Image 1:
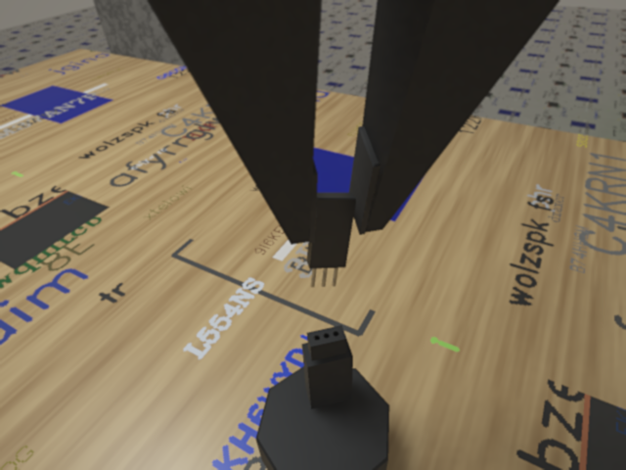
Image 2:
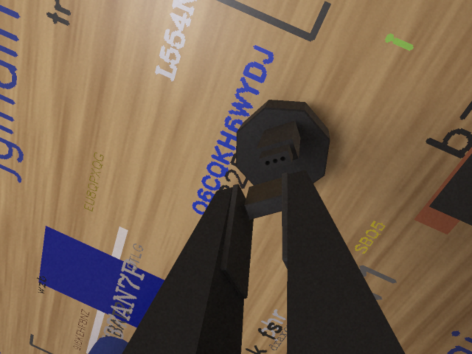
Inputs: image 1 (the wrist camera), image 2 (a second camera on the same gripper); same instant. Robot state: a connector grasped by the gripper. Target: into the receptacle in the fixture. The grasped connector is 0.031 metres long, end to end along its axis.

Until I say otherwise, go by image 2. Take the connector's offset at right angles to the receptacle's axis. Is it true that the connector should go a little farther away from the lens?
Yes

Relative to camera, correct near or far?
Far

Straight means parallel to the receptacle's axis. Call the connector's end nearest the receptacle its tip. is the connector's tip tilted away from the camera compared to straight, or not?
yes

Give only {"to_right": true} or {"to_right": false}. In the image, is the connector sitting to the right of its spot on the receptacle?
{"to_right": false}

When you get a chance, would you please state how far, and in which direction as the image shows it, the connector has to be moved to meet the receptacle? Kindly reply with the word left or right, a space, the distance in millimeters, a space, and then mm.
right 0.9 mm

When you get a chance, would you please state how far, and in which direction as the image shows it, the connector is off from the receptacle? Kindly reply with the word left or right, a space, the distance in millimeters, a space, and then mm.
left 0.9 mm

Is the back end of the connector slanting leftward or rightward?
It slants rightward.

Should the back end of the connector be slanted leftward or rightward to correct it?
It should be slanted leftward.
